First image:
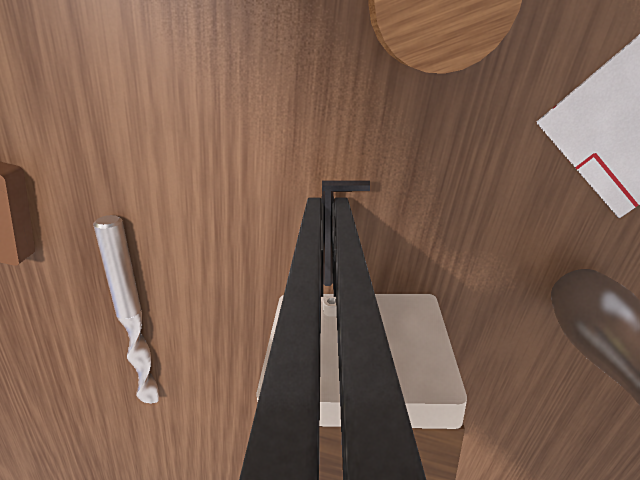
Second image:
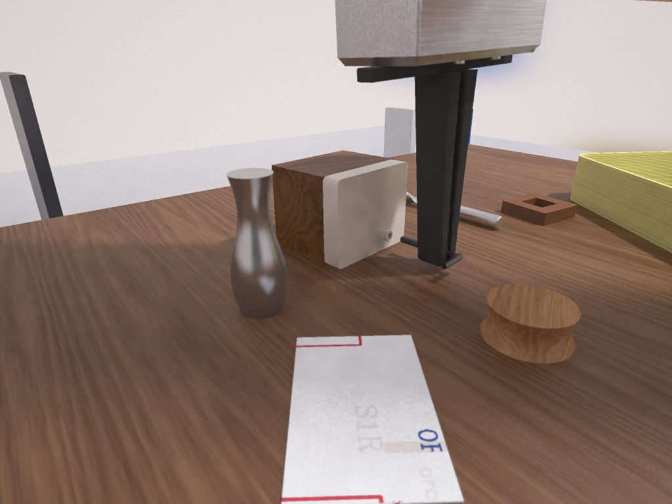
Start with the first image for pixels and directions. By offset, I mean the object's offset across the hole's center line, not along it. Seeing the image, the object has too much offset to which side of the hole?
The left
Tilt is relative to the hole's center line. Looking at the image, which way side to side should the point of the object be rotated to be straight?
Right
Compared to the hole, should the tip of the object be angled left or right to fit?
Right.
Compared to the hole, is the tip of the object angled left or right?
Left.
